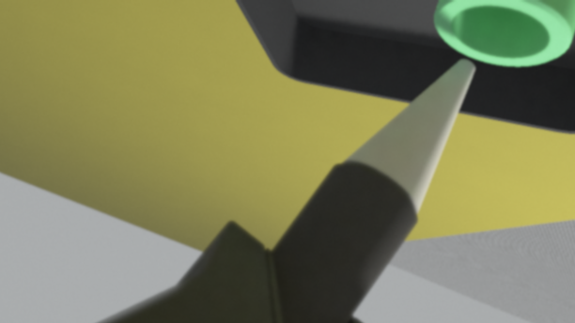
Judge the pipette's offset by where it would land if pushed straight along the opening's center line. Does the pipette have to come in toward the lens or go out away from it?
in
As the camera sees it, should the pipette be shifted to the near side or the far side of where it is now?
the near side
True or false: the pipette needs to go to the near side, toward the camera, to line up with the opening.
True
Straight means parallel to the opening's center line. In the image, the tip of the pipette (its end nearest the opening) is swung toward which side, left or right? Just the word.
right
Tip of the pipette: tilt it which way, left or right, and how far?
15° to the left
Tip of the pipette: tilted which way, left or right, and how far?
15° to the right
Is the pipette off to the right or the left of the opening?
It's off to the left.
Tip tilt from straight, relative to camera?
7° away from the camera.
